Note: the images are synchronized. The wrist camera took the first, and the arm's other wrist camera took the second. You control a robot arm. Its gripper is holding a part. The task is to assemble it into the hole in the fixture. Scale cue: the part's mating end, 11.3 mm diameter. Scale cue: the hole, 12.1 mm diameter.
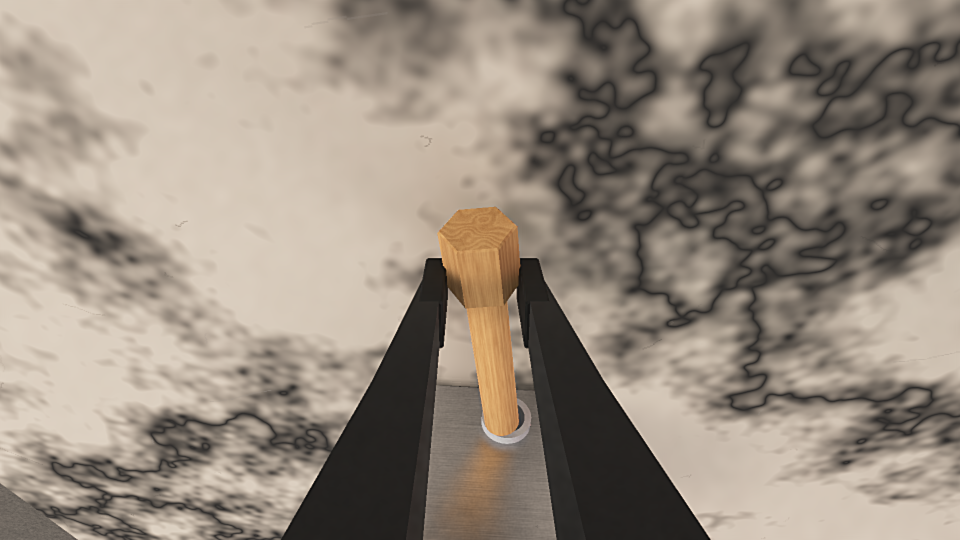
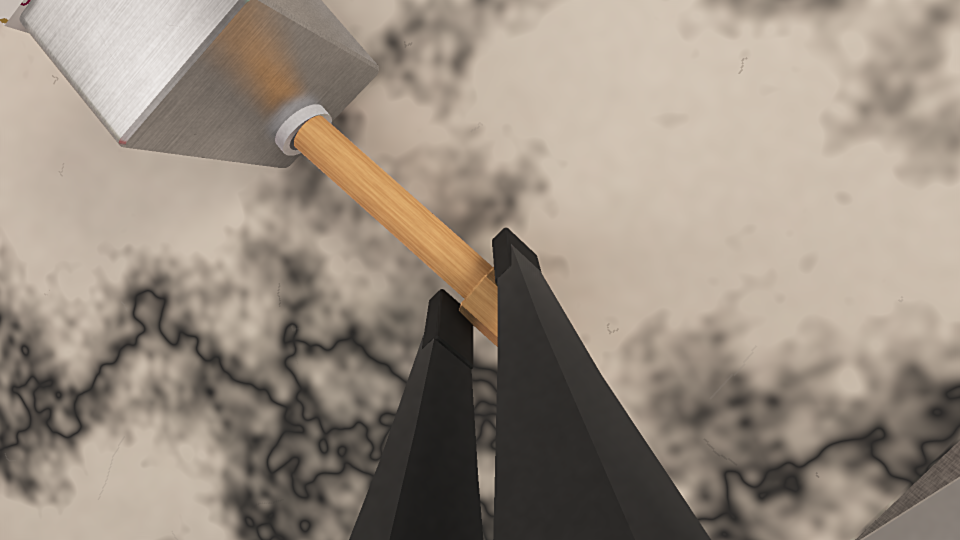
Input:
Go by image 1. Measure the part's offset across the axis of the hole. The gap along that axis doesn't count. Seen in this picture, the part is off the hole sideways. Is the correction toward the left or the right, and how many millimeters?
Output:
Toward the right, 1 mm

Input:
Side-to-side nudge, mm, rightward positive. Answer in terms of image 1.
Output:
1 mm

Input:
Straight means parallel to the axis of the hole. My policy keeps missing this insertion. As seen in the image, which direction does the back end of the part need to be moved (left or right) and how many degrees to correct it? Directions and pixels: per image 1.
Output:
Right, 8 degrees

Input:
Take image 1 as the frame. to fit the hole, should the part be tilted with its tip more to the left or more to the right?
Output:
left

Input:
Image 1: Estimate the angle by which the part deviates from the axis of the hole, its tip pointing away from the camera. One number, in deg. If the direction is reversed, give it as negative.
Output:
0

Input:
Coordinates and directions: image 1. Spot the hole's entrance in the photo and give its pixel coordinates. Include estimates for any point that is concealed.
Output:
(506, 416)

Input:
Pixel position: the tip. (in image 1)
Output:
(501, 421)

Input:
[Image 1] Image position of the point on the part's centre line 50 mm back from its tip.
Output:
(488, 317)

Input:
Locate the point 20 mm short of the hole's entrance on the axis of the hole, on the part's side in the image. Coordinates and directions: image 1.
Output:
(510, 380)

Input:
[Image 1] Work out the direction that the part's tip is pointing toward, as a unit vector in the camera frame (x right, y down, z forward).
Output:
[0.11, 0.73, 0.67]

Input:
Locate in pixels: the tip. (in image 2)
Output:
(309, 132)

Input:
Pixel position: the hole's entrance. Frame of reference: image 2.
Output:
(307, 135)

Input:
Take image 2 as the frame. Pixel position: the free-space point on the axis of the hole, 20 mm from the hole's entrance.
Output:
(353, 188)

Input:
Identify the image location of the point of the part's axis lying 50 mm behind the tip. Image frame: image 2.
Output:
(444, 252)

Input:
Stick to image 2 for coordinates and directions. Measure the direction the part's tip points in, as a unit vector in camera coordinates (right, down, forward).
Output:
[-0.74, -0.66, 0.10]

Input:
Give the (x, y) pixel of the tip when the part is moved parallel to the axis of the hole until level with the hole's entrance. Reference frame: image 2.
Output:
(307, 129)

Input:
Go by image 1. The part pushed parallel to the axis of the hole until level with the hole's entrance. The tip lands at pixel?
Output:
(501, 422)

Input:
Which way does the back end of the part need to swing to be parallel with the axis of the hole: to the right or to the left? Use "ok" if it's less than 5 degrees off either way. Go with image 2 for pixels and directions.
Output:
Left

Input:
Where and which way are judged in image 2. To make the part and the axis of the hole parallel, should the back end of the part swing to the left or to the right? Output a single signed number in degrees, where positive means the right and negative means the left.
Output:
-8
